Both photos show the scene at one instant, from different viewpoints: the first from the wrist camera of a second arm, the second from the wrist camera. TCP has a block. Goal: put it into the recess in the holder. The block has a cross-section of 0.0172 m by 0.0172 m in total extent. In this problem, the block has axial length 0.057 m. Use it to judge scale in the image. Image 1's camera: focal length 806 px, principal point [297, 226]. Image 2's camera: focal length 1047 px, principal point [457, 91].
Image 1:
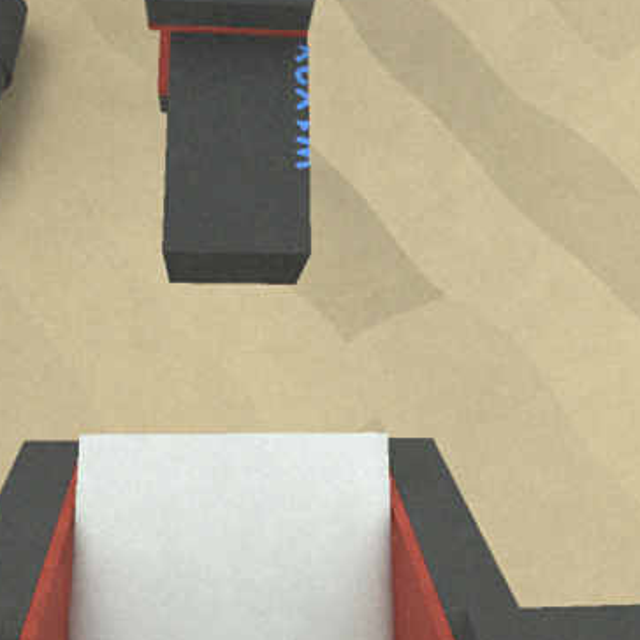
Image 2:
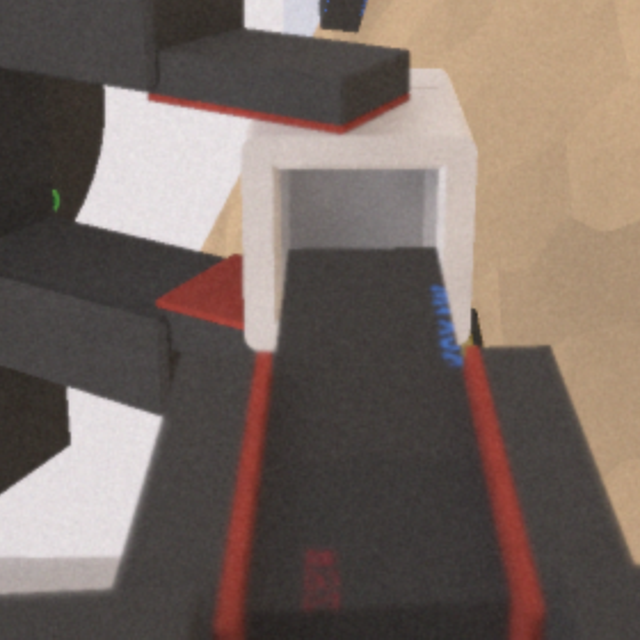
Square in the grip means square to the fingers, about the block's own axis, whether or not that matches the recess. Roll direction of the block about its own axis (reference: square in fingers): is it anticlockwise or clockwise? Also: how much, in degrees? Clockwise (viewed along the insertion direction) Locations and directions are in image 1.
0°
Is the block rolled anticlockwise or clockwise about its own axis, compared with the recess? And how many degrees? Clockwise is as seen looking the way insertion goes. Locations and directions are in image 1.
0°
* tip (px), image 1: [235, 269]
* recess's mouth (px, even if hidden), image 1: [232, 438]
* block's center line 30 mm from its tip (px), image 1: [237, 54]
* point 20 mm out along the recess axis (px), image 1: [235, 273]
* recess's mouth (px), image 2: [359, 245]
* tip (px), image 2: [362, 315]
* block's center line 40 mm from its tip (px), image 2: [371, 543]
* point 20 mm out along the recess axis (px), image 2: [362, 313]
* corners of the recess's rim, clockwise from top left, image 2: [279, 172], [439, 171], [435, 314], [281, 317]
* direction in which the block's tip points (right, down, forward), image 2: [-0.10, -0.26, 0.96]
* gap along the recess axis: 20.5 mm
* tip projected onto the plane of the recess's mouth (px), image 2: [359, 245]
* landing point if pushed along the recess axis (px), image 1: [232, 438]
